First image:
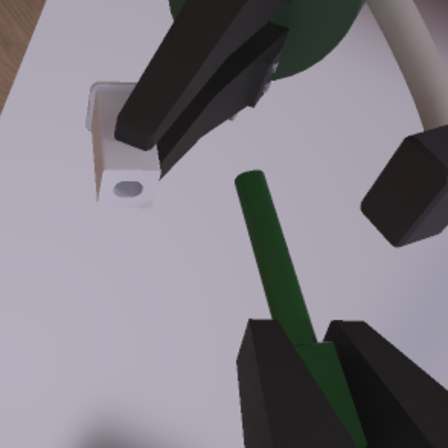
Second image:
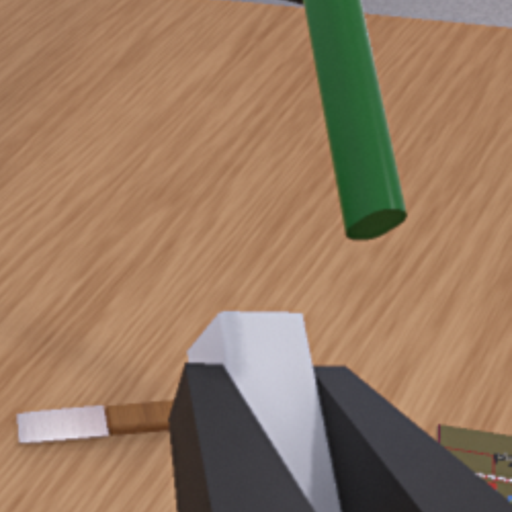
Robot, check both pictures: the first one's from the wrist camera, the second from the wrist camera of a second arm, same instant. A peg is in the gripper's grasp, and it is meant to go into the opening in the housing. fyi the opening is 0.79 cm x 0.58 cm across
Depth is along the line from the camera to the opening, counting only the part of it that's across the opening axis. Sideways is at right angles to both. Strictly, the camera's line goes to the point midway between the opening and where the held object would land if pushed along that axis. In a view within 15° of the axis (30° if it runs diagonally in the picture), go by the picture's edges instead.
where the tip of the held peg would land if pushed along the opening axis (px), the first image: [249, 178]
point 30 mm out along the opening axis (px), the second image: [217, 184]
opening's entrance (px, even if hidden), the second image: [242, 334]
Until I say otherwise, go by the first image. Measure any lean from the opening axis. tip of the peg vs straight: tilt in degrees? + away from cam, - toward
+2°
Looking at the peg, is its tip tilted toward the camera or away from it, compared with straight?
away
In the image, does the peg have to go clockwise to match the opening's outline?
Yes.
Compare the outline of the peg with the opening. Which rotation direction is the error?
Counterclockwise
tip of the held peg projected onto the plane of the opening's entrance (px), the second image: [376, 227]
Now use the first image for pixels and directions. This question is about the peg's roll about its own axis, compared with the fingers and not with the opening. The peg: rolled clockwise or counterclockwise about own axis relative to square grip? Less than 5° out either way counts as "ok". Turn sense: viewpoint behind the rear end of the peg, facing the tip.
counterclockwise
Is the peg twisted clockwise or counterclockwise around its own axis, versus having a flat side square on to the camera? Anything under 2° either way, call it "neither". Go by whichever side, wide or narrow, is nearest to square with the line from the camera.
clockwise
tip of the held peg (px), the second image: [375, 225]
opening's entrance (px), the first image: [128, 189]
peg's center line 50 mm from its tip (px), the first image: [294, 331]
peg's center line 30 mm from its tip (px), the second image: [340, 49]
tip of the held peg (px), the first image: [249, 179]
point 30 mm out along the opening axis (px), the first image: [138, 276]
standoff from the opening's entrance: 0.3 mm
